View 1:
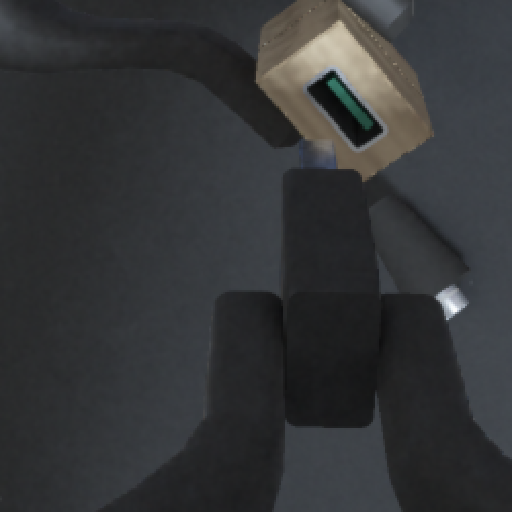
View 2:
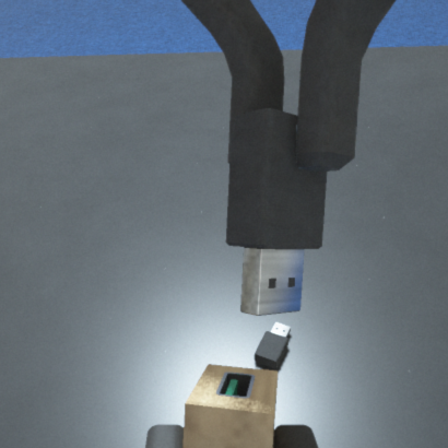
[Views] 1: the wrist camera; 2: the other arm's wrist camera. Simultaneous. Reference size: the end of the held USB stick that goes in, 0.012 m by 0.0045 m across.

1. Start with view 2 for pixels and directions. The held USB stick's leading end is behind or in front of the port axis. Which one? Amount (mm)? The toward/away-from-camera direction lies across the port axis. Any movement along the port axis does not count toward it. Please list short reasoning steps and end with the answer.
View 2: tip at (271, 311), port at (236, 384)
View 1: tip at (315, 179), port at (345, 109)
Let g be the gap along the axis, d the offset away from view 2's camera, and s the offset to the right in view 2
s ≈ 5.6 mm
In view 2 it looks 13.7 mm out along the axis: 0.94 g + 0.33 d - 0.01 s = 13.7
In view 1 it looks 8.8 mm out along the axis: 0.42 g + 0.74 d + 0.52 s = 8.8
Solving: g = 14.8 mm, d = -0.4 mm
Final answer: 0.4 mm in front
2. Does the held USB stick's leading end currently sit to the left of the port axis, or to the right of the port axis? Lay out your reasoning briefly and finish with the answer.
Tip at (271, 311), port at (236, 384)
Gap along the axis ≈ 14.8 mm
Pushed straight in, it lands at (265, 388)
Its miss has a component of 29.6 px to the right
Scale that way ≈ 5.27 px/mm
Offset = 29.6 / 5.27 = 5.6 mm
Final answer: Right
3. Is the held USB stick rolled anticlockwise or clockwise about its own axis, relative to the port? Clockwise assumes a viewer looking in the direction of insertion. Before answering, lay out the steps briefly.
Across its tip, its midline runs from (262, 310) to (280, 313)
Matched to the port, that would run from (258, 310) to (283, 312)
So it's rolled about 40° clockwise
Final answer: Clockwise
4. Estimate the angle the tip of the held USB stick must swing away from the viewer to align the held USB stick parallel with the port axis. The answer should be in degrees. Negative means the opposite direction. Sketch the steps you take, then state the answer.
Tip at (271, 311)
30 mm back along its center line: (280, 147)
If it were straight, that would be at (282, 146)
The difference has a component of 0.9 px away from the viewer
At about 0.77 px/mm, that's 0.9 / 0.77 = 1.2 mm
Its tail end leans asin(1.2 / 30) = 2° that way, so its tip points toward the viewer
Final answer: 2
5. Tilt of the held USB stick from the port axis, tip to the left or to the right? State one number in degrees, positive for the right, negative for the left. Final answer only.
0
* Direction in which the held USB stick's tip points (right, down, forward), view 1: [0.02, -0.38, 0.93]
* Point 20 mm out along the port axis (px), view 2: (242, 281)
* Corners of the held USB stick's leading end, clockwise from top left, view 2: (239, 312), (283, 307), (301, 311), (257, 316)
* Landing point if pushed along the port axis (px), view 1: (313, 129)
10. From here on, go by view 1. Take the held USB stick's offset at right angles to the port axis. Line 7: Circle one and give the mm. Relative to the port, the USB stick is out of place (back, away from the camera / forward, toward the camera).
Back, away from the camera, 2.9 mm
